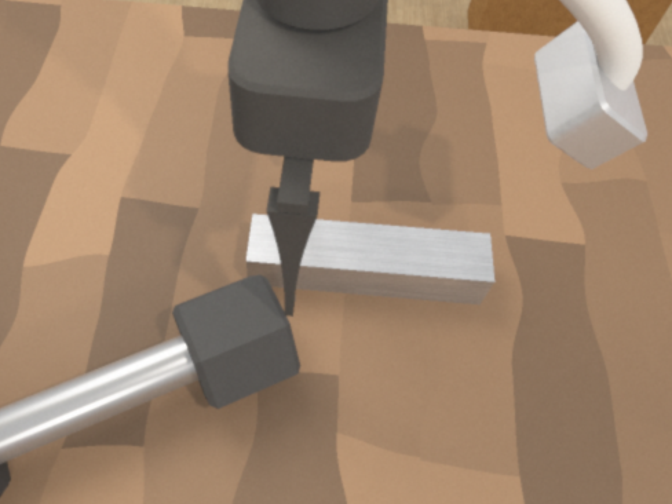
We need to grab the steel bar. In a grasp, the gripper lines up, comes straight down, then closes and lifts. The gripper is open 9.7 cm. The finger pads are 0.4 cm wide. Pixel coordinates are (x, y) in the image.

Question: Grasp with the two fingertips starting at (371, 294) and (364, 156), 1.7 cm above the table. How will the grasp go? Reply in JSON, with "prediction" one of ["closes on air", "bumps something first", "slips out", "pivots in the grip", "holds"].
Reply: {"prediction": "holds"}
